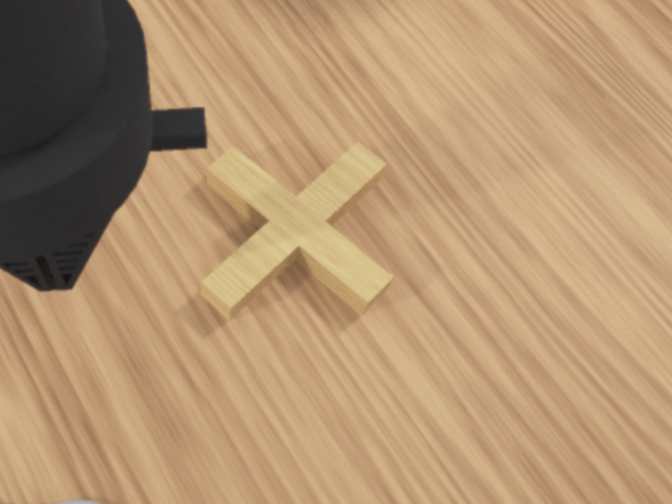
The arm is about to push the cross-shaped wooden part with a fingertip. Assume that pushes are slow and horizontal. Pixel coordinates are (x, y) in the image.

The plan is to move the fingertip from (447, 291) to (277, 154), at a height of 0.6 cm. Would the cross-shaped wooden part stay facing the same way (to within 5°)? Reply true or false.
false
